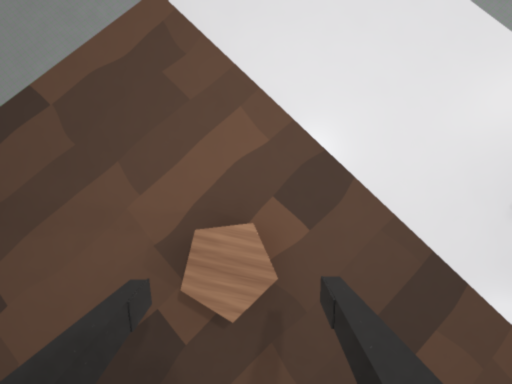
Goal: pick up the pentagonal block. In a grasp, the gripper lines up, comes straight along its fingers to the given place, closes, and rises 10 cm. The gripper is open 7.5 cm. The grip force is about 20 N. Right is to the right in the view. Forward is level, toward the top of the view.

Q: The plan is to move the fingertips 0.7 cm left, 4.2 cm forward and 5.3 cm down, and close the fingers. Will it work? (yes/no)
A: no

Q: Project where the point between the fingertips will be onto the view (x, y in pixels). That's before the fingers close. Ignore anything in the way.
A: (233, 207)

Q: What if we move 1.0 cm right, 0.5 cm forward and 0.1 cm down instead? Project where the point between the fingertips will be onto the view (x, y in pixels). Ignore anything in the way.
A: (257, 278)

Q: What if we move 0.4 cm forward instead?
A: (235, 280)

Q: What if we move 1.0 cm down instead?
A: (237, 284)

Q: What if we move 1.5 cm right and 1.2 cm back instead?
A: (269, 319)

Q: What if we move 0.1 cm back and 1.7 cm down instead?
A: (238, 283)

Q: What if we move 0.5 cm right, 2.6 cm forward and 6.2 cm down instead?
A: (250, 230)

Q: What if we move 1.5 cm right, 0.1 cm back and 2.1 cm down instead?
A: (267, 281)

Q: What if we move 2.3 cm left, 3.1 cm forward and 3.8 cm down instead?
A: (206, 221)
